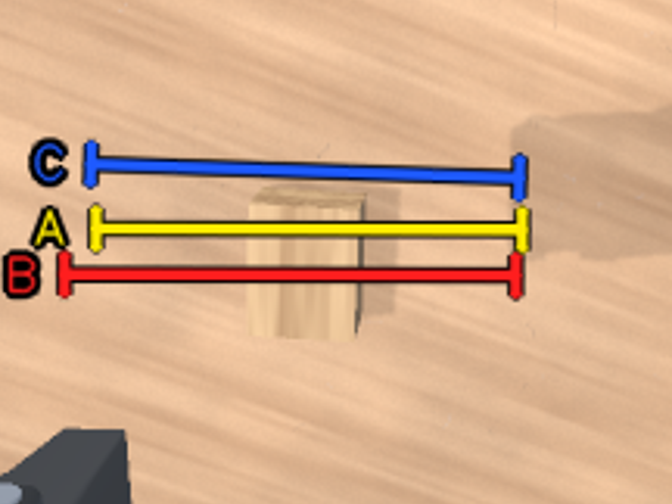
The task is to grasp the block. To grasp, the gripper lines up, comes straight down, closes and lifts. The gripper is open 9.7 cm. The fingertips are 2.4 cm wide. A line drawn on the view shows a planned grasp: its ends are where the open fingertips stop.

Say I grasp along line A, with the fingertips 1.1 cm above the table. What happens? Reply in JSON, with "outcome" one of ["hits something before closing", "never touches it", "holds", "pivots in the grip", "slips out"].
{"outcome": "holds"}
